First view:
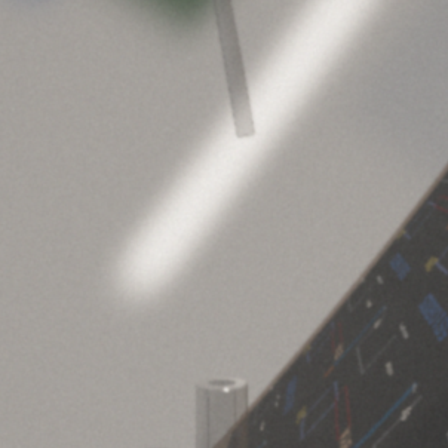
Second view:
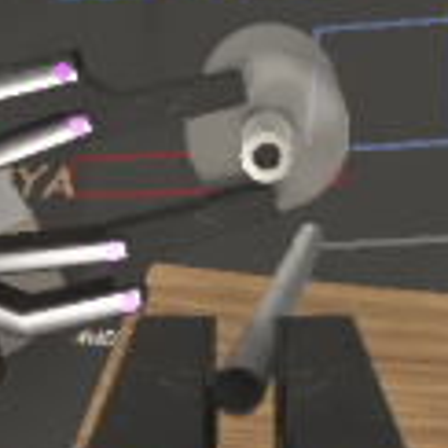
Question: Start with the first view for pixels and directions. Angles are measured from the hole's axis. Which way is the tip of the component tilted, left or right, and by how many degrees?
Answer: Right, 9 degrees
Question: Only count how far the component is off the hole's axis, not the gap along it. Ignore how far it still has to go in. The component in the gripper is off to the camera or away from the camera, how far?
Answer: Away from the camera, 8.2 mm.
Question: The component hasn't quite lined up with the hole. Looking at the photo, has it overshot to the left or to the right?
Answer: It has overshot to the right.
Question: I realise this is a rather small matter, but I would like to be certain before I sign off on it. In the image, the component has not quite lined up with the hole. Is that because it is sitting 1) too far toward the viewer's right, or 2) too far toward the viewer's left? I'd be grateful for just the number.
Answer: 1
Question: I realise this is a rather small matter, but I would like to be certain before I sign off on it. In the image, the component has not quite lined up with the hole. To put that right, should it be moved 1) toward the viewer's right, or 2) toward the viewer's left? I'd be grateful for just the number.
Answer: 2
